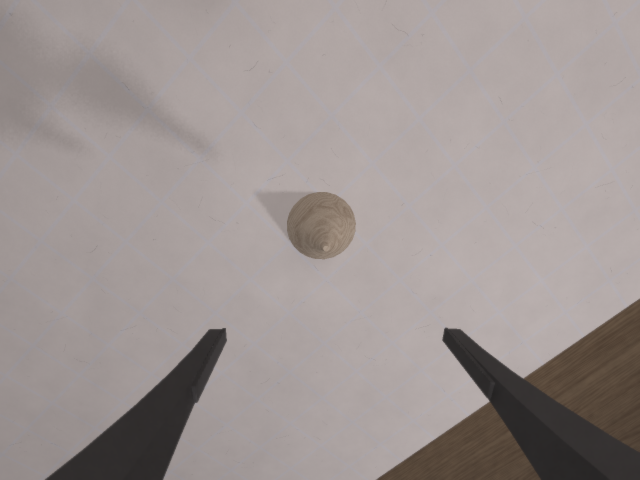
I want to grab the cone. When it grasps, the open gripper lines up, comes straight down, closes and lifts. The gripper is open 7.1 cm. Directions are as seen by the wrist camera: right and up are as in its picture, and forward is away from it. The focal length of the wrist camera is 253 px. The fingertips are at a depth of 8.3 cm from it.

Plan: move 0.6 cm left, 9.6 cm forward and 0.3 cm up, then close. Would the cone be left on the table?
Yes
